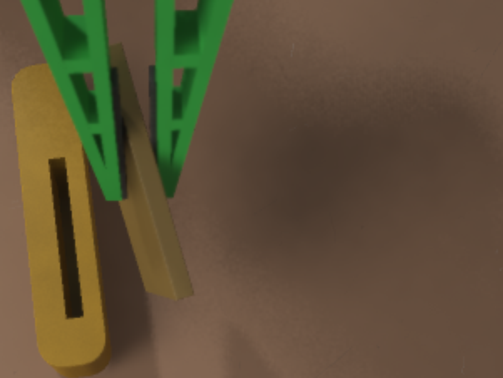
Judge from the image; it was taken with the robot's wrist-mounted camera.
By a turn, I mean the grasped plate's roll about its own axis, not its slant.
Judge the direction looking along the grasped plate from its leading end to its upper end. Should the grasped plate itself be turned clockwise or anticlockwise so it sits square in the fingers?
anticlockwise
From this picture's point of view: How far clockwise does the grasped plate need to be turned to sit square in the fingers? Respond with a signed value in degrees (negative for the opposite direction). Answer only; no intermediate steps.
+14
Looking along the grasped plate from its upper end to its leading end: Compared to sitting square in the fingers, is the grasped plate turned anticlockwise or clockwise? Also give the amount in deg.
anticlockwise, 14 degrees
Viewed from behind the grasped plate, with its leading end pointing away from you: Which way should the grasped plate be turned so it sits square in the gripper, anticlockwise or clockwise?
clockwise
